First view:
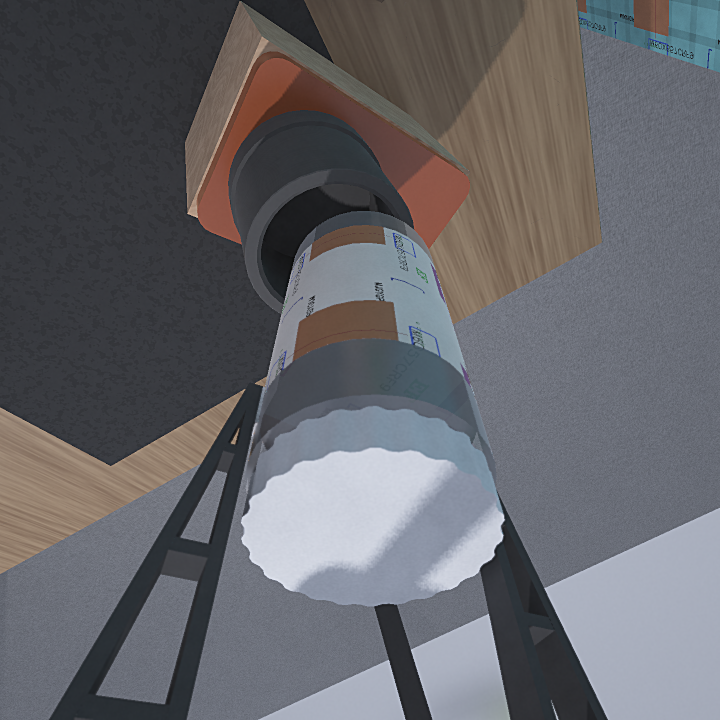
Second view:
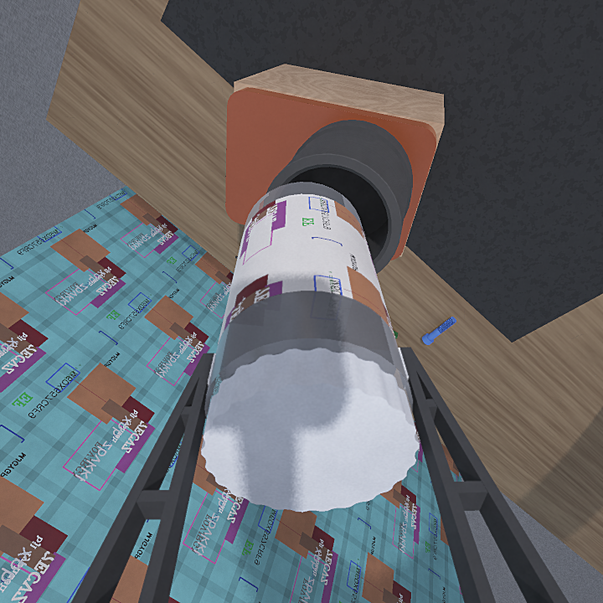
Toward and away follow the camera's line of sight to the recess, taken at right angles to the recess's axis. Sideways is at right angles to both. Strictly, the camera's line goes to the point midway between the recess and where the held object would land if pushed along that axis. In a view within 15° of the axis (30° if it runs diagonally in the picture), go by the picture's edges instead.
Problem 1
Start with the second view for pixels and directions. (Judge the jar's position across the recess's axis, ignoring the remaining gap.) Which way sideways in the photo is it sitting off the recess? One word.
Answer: left
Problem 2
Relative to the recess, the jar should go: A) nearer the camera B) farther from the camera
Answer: A
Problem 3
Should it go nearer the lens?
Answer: Yes
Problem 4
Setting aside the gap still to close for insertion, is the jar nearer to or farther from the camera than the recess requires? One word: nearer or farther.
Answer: farther
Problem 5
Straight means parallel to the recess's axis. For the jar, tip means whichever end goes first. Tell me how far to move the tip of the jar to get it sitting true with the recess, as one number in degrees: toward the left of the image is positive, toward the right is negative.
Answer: -15°
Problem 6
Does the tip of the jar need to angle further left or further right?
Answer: Further right
